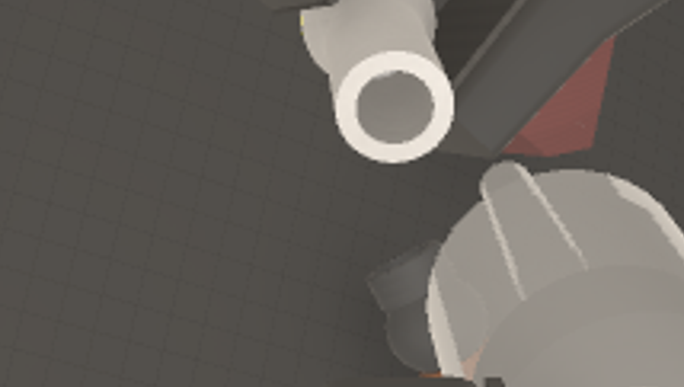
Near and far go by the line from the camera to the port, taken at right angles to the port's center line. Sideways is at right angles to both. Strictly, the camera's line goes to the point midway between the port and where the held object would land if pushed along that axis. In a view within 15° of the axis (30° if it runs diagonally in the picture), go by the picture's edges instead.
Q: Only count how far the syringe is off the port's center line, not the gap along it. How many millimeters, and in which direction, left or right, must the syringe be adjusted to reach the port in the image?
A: 7 mm, left

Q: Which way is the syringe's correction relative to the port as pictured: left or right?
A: Left

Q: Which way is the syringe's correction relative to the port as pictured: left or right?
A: Left

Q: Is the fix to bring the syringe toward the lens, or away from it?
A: Toward the lens, 9 mm.

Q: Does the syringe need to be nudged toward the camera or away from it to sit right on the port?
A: Toward it

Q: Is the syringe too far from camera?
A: Yes

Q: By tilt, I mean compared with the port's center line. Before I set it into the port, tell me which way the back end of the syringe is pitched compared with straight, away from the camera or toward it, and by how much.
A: Toward the camera by 2°
